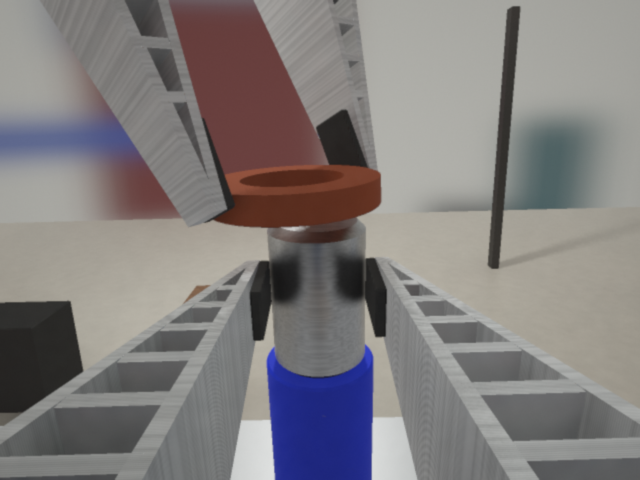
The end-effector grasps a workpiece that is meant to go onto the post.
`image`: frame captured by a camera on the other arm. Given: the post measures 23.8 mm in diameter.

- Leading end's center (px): (294, 204)
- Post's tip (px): (316, 220)
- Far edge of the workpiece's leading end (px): (295, 188)
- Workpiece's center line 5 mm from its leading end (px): (292, 183)
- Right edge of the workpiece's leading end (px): (379, 199)
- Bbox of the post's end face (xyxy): [275, 210, 357, 232]
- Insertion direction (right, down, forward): [0.02, 0.95, 0.31]
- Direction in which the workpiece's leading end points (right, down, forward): [0.05, 0.95, 0.30]
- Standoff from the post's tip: 3.7 mm
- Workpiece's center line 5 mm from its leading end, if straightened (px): (293, 183)
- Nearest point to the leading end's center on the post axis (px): (315, 205)
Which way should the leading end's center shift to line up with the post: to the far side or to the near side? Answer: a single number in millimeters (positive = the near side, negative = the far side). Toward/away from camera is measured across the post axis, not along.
1.2
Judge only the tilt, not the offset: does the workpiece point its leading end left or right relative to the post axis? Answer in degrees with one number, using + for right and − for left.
2
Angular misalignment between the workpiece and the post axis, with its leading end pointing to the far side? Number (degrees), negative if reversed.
-1
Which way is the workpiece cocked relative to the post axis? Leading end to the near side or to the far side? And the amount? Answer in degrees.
Near side, 1 degree
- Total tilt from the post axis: 2 degrees
